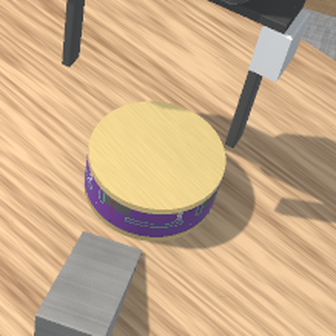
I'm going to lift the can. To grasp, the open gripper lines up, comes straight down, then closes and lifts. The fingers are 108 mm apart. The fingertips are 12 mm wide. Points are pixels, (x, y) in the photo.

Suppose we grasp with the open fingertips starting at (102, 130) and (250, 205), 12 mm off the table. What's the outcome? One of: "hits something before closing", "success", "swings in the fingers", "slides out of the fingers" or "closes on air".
success
